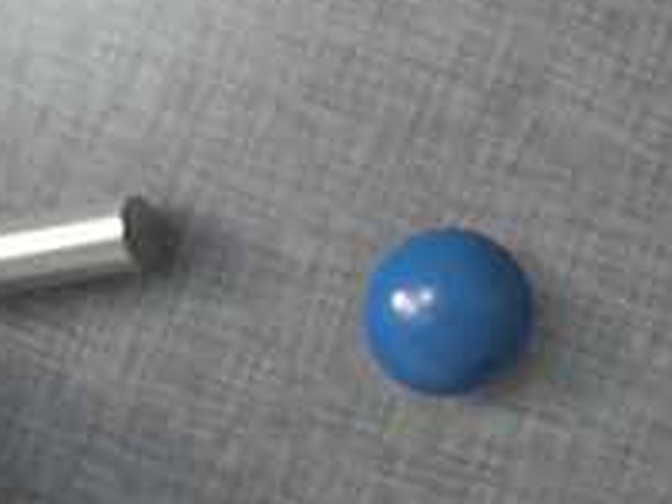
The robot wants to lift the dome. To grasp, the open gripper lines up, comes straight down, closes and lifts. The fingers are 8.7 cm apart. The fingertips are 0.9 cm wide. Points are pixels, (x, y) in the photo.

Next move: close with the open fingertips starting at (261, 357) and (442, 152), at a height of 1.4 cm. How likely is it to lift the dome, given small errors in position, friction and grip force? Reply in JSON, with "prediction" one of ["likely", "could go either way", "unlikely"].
{"prediction": "unlikely"}
